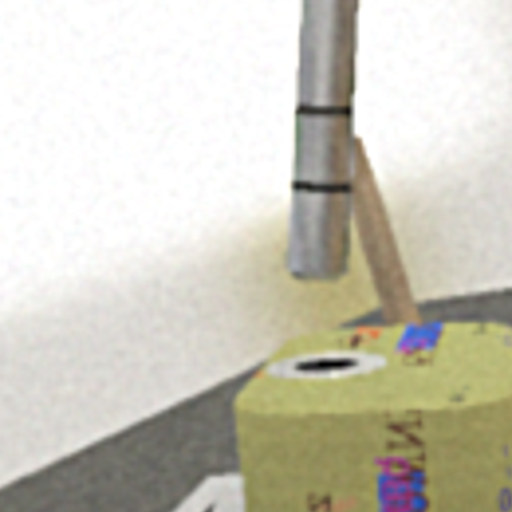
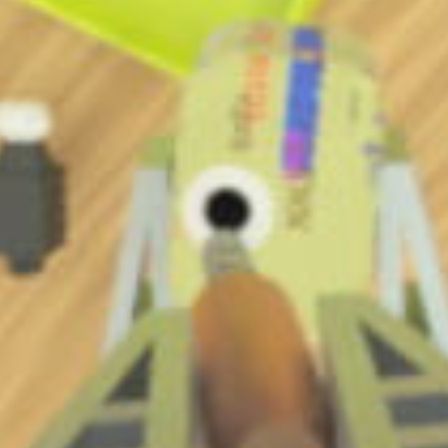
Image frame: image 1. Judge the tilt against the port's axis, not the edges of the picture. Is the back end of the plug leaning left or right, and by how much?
Right, 7°
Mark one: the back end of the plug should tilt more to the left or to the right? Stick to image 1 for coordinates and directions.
left
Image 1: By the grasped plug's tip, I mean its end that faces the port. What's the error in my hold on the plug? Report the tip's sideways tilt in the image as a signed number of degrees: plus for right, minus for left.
-7°
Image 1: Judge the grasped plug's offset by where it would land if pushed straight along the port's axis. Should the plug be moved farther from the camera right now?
Yes
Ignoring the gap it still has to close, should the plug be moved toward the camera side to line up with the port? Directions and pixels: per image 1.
No
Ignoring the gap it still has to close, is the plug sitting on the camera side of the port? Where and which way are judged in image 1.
Yes
